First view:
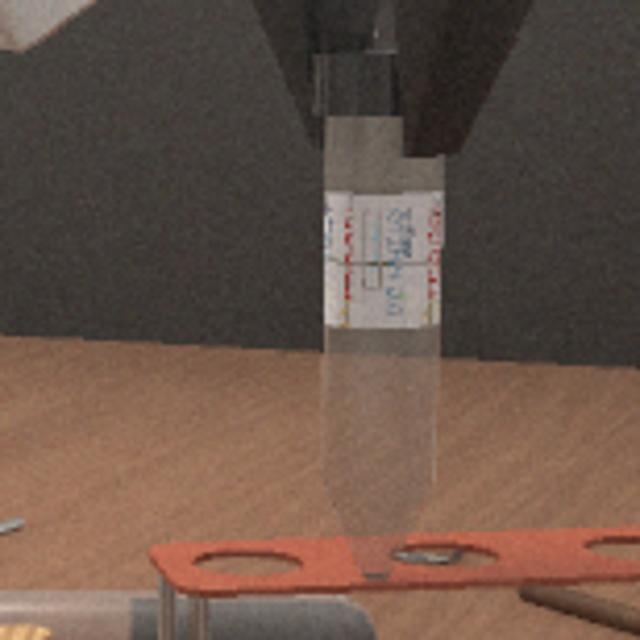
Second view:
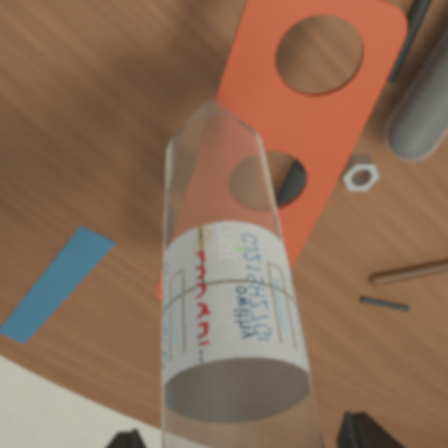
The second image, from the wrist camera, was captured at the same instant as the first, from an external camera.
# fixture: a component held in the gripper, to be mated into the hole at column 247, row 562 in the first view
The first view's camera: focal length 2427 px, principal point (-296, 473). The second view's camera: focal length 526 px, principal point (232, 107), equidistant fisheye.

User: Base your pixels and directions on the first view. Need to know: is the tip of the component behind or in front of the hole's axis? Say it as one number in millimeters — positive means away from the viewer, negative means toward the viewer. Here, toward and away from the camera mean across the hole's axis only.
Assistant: -19.9

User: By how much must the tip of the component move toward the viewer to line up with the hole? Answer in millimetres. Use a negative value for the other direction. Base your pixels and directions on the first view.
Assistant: -19.9

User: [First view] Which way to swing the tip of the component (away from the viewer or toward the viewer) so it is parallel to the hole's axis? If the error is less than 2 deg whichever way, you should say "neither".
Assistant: neither

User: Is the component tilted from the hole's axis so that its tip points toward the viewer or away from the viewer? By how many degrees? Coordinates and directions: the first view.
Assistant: toward, 1 deg
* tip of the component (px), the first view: (375, 576)
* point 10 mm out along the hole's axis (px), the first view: (248, 523)
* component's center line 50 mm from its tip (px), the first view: (380, 372)
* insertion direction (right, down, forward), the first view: [0.03, 0.98, 0.20]
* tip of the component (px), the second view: (211, 109)
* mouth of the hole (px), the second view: (320, 57)
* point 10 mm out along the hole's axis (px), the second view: (327, 72)
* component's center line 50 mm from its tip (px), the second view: (221, 225)
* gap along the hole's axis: 1.9 mm
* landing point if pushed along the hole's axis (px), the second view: (211, 106)
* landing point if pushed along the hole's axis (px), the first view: (375, 584)

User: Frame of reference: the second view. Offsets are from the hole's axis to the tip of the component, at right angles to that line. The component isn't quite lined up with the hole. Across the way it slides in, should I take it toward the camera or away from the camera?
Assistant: toward

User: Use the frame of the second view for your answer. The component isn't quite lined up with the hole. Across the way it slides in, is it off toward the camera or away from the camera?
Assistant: away
